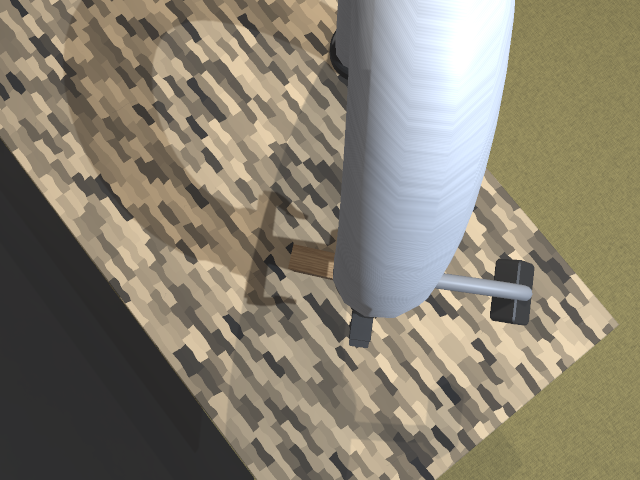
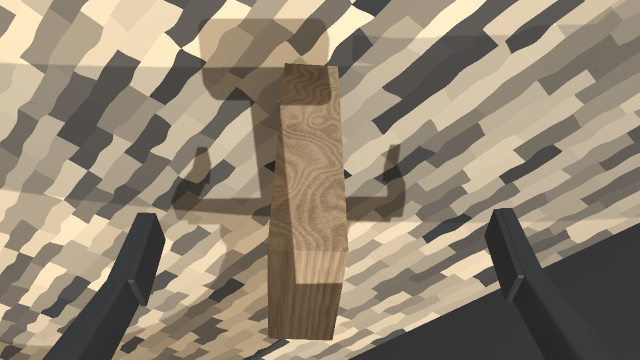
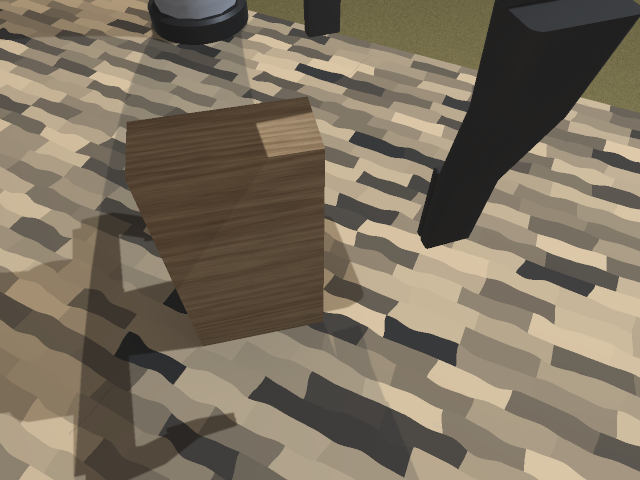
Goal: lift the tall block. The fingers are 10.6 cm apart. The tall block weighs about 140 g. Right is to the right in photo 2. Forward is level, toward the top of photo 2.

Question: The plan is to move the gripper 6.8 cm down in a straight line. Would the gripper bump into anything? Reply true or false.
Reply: false
